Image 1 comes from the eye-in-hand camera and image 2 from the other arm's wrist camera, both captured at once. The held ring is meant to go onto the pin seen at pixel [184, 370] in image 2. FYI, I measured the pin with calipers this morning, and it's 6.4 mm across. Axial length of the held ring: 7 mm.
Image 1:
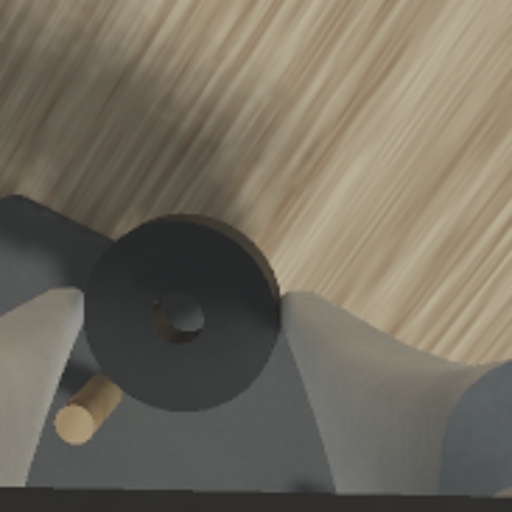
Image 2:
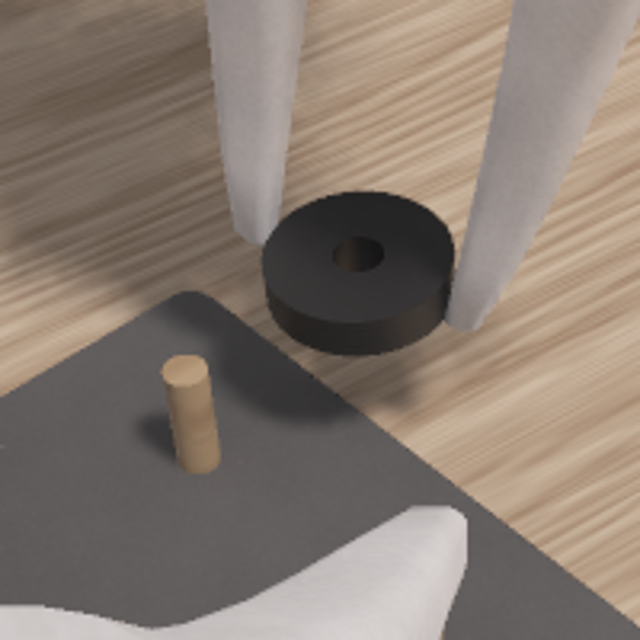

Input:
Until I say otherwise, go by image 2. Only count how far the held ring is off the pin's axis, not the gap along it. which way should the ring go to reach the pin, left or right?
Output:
left
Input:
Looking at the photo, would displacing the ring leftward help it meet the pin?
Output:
Yes
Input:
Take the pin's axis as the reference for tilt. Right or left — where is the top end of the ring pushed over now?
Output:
It is pushed over to the left.
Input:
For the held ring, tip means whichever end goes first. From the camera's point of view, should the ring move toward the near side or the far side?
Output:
Toward the near side.
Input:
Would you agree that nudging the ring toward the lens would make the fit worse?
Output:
No
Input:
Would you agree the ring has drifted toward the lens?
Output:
No
